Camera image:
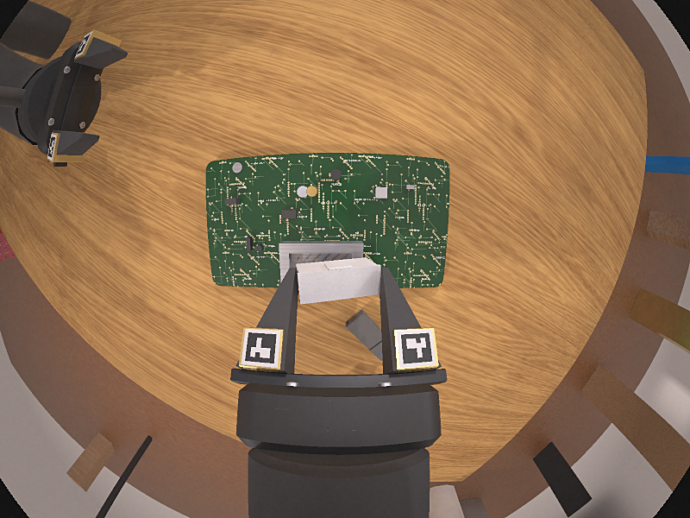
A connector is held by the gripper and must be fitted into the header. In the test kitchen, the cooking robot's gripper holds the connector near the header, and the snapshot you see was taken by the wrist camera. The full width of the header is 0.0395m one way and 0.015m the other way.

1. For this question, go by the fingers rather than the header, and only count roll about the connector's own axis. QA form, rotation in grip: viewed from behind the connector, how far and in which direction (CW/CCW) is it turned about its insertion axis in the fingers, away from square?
3° CCW

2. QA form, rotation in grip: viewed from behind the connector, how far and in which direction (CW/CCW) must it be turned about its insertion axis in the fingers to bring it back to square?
3° CW

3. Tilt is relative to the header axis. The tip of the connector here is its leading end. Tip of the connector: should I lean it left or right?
Right.

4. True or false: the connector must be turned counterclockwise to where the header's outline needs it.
False

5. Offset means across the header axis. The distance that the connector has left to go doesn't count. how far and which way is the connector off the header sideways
7.6 mm right

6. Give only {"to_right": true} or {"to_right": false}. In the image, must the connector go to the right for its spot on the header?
{"to_right": false}

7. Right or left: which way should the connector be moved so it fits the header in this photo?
left
